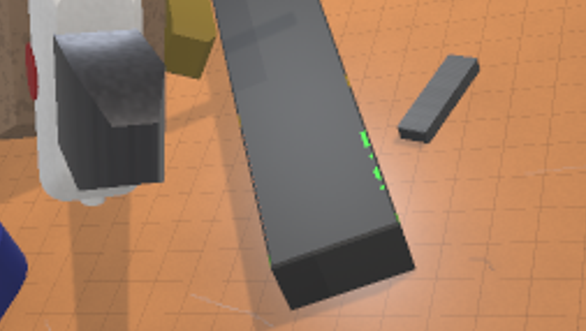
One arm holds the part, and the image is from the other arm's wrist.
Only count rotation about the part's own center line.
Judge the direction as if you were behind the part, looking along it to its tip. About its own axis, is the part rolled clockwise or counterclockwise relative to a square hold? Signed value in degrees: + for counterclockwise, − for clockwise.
-16
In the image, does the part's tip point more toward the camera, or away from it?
Toward
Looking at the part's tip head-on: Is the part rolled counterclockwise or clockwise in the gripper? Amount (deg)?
Counterclockwise, 16 degrees
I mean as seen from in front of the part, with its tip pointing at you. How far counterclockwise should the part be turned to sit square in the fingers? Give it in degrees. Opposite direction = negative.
-16
